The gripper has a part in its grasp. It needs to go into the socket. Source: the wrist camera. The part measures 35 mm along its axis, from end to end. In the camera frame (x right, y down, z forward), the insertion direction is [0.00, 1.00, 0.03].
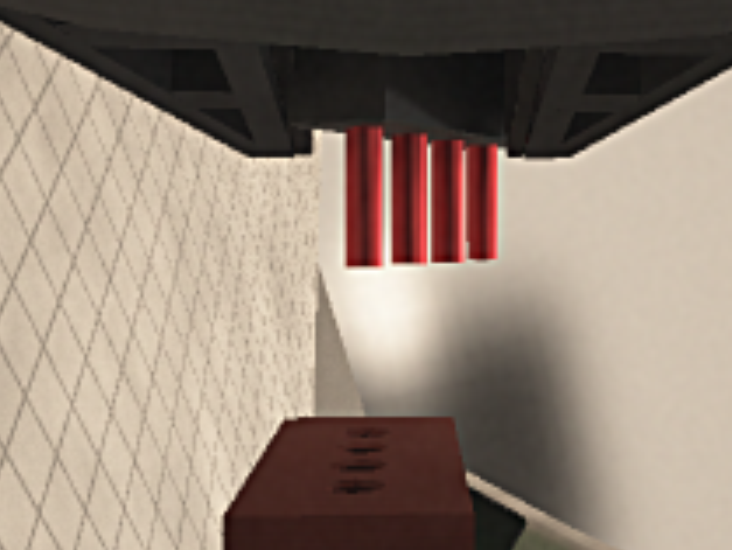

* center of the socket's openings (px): (361, 456)
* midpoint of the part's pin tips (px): (429, 263)
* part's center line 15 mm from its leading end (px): (428, 101)
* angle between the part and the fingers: 69 deg
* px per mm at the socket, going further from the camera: 2.2
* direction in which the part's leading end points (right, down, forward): [0.00, 1.00, 0.03]
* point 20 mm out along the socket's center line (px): (360, 242)
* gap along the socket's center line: 18.0 mm
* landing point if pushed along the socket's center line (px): (429, 456)
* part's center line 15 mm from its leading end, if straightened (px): (429, 101)
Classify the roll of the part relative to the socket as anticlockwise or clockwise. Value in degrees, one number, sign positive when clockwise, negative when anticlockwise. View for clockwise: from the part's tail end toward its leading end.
28
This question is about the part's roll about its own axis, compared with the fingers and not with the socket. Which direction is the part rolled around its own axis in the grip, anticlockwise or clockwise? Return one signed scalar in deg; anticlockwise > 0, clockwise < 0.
-28
